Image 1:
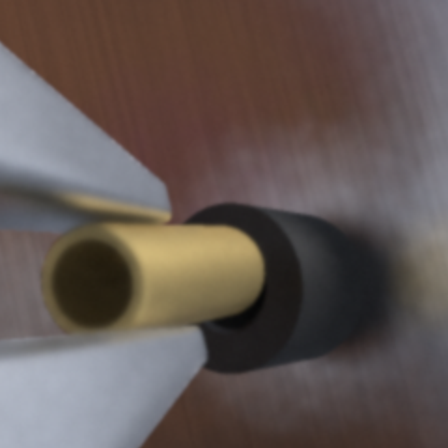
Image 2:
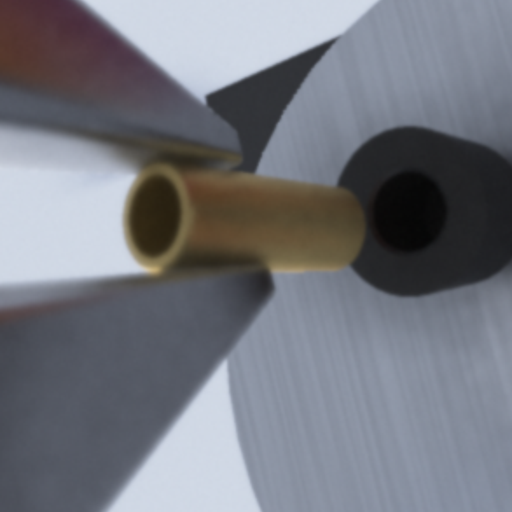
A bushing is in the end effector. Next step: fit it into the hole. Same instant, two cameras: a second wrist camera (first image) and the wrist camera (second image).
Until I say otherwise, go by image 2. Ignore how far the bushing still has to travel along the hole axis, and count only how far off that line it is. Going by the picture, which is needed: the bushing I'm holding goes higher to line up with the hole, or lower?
higher
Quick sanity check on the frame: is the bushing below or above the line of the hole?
Below
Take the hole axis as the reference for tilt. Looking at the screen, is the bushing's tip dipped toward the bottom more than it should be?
Yes
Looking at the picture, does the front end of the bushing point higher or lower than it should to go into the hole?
lower
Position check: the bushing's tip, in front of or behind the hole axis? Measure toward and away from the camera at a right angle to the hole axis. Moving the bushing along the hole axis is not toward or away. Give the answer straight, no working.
behind
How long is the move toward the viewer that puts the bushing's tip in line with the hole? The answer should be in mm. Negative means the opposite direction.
4.4
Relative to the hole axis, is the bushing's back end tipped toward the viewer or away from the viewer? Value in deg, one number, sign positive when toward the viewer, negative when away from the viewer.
-10
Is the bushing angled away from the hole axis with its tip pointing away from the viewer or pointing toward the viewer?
toward
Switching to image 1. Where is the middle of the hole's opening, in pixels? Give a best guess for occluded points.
[227, 288]
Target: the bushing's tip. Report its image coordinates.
[222, 271]
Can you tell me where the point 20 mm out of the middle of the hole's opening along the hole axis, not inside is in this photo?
[66, 291]
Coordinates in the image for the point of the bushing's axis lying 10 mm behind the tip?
[161, 277]
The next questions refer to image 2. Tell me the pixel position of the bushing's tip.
[331, 228]
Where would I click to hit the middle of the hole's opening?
[406, 211]
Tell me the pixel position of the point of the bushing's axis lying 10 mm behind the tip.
[247, 222]
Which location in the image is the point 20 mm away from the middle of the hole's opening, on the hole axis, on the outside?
[283, 208]
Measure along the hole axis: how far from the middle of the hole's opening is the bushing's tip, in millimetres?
6.8 mm
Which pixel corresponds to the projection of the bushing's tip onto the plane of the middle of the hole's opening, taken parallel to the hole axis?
[368, 227]
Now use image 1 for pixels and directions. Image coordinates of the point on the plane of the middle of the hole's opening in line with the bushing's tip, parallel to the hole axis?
[264, 271]
